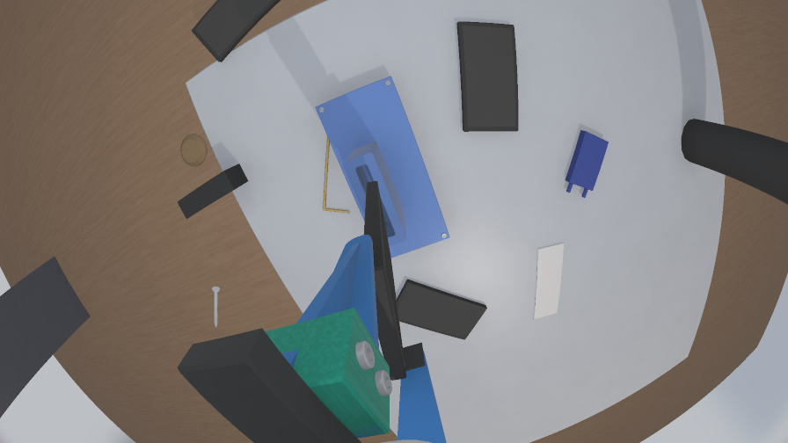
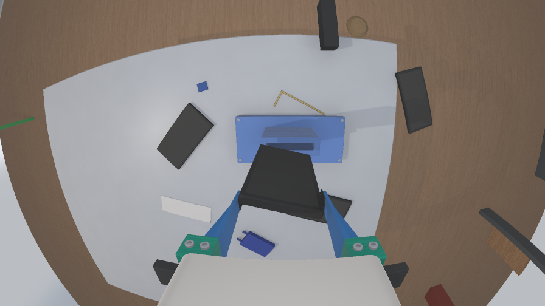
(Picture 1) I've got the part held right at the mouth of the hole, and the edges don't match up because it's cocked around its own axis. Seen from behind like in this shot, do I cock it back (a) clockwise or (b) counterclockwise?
b
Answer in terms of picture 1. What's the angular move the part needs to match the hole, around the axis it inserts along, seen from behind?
12.2 degrees counterclockwise
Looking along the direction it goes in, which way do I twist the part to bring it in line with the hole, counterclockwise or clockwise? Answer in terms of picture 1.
Twist it 12.2° counterclockwise.
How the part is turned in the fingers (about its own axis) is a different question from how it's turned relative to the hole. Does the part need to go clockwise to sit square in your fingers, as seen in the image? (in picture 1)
No
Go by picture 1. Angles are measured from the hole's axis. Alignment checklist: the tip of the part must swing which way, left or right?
right
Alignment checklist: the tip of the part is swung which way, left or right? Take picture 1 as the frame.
left
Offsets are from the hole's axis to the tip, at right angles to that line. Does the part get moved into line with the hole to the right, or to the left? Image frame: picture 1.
left
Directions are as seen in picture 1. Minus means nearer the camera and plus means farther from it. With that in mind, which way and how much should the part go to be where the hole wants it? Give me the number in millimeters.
-6.3 mm
